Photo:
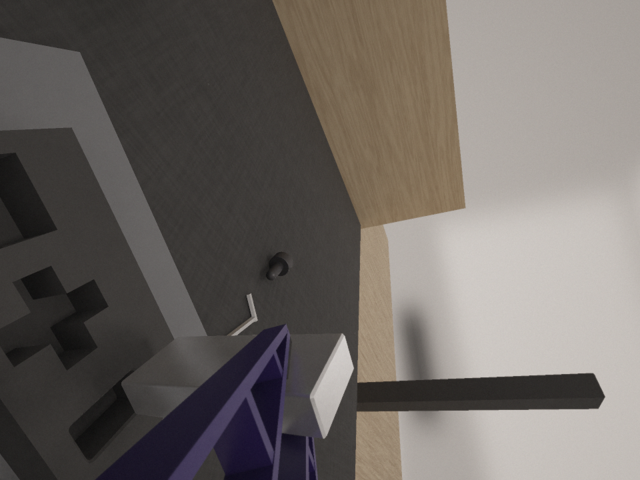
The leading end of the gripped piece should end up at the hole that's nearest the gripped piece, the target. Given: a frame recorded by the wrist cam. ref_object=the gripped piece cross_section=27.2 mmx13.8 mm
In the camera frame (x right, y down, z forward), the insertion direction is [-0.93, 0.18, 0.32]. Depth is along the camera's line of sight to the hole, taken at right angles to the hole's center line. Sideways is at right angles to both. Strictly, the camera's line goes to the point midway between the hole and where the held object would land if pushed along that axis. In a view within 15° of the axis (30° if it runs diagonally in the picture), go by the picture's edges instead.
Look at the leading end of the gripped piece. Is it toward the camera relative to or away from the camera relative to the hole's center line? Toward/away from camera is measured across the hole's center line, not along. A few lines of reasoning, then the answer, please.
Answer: Tip at [158, 372], hole at [114, 411]
Gap along the axis ≈ 17.2 mm
Pushed straight in, it lands at [125, 374]
Its miss has a component of 4.1 px away from the camera
Scale that way ≈ 2.31 px/mm
Offset = 4.1 / 2.31 = 1.8 mm
So: away
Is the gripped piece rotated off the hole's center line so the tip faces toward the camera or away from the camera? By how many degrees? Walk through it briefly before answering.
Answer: If it were straight, the gripped piece would be seen about 44° from end-on
It's seen about 39° from end-on
Its tail end leans 44 - 39 = 5° toward the camera, so its tip points away from the camera
So: 5° away
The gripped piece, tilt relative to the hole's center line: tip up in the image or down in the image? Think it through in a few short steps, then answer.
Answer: Tip at [158, 372]
50 mm back along its center line: [267, 377]
If it were straight, that would be at [274, 364]
The difference has a component of 12.9 px down in the image
At about 3.33 px/mm, that's 12.9 / 3.33 = 3.9 mm
Its tail end leans asin(3.9 / 50) = 4° that way, so its tip points up in the image
So: up
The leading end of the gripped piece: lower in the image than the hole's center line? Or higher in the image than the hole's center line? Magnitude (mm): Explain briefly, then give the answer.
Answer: Tip at [158, 372], hole at [114, 411]
Gap along the axis ≈ 17.2 mm
Pushed straight in, it lands at [125, 374]
Its miss has a component of 37.4 px up in the image
Scale that way ≈ 2.89 px/mm
Offset = 37.4 / 2.89 = 12.9 mm
So: 12.9 mm higher
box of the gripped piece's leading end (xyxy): [121, 338, 188, 412]
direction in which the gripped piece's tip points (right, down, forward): [-0.90, 0.14, 0.42]
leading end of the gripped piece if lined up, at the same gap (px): [148, 410]
